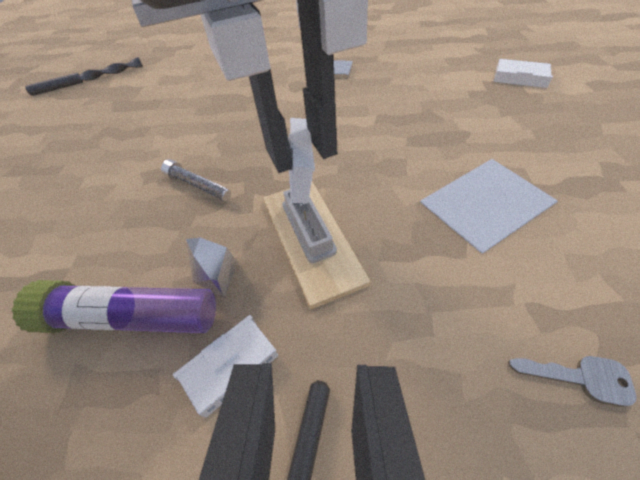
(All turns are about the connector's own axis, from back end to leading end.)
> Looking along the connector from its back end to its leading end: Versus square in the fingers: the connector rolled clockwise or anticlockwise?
clockwise

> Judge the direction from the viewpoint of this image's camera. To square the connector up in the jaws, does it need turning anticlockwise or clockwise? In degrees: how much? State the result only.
anticlockwise, 17°

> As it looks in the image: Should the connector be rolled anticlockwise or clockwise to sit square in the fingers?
anticlockwise
